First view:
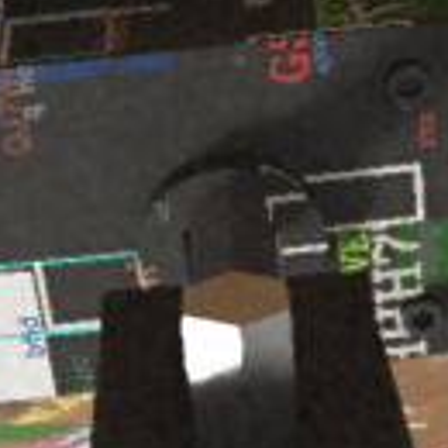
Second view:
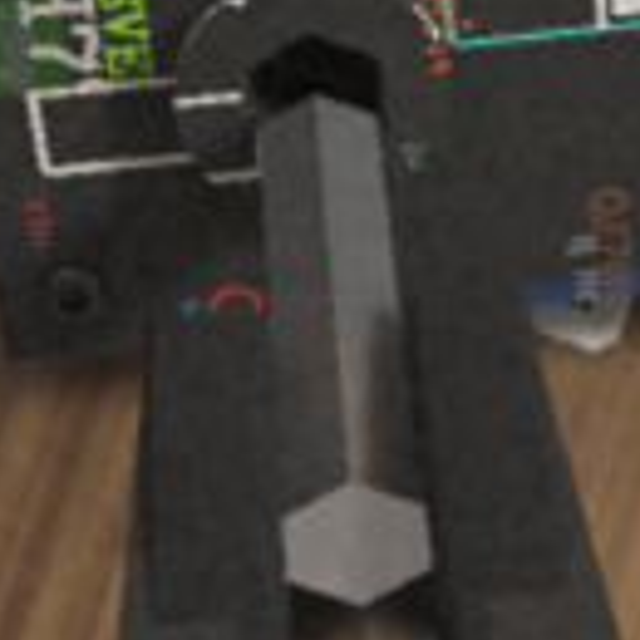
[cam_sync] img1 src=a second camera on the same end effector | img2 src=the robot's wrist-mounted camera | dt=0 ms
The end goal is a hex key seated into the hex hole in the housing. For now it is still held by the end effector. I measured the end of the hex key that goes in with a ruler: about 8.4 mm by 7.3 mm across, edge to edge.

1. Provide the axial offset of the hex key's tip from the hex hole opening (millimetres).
0.6
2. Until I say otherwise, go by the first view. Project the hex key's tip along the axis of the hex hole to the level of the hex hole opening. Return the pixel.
[230, 224]
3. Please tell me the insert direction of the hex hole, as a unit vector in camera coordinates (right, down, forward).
[-0.10, -0.43, 0.90]
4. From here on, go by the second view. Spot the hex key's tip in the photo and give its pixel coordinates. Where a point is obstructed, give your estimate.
[318, 142]
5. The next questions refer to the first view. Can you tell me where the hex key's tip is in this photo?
[230, 228]
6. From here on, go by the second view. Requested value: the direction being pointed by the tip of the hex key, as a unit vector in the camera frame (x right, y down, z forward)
[-0.11, -0.54, 0.83]
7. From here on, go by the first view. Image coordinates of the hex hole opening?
[232, 248]
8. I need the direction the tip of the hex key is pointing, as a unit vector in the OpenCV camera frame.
[-0.09, -0.31, 0.95]
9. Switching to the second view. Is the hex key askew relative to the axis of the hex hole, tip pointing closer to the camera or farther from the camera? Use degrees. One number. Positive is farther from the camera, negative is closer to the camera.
-7
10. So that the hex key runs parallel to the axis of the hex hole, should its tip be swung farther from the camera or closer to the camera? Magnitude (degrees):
7 degrees farther
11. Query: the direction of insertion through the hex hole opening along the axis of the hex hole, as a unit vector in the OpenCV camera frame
[-0.10, -0.43, 0.90]
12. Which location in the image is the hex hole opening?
[314, 101]
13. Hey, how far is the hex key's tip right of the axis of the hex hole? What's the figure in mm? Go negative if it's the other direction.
0.1
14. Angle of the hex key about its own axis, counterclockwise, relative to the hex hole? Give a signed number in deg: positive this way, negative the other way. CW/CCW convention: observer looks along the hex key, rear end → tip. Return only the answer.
-2
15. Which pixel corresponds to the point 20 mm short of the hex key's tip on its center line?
[339, 366]
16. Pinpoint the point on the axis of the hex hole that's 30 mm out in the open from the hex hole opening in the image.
[339, 396]
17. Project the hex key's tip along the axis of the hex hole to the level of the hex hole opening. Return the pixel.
[318, 137]
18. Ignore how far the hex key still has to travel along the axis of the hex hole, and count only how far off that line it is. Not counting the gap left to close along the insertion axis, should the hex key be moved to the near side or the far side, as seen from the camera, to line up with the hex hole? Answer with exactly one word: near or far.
near
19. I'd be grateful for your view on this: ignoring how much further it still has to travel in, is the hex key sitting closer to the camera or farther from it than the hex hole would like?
farther
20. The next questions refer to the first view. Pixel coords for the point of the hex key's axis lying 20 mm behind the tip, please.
[239, 338]
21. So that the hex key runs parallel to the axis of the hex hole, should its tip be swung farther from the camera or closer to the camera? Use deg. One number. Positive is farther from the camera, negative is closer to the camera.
-7
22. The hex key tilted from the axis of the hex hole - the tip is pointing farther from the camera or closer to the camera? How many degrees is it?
7 degrees farther
